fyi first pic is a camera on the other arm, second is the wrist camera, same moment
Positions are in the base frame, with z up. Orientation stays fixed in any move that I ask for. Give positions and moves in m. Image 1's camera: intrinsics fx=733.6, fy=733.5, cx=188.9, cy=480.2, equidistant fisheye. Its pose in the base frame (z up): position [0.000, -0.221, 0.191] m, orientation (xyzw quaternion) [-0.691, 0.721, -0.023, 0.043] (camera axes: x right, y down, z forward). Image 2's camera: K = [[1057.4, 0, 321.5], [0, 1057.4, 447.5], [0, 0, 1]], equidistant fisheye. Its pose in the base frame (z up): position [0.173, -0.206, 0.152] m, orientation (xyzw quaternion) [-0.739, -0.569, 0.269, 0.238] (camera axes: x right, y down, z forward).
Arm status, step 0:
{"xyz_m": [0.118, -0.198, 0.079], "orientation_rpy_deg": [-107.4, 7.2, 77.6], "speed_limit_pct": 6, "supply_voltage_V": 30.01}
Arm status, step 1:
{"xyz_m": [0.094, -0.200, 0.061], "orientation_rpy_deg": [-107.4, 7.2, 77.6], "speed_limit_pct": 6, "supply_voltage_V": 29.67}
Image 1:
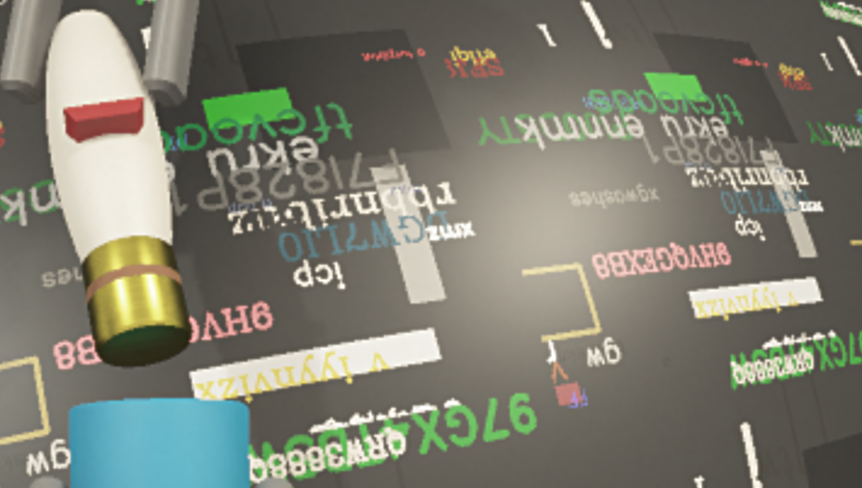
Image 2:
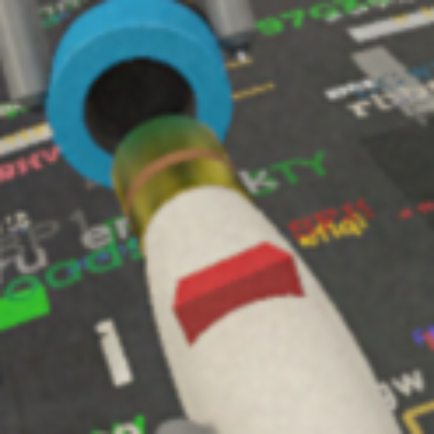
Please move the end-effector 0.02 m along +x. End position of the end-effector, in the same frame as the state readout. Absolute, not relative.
[0.114, -0.200, 0.061]
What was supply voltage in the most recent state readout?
29.67 V
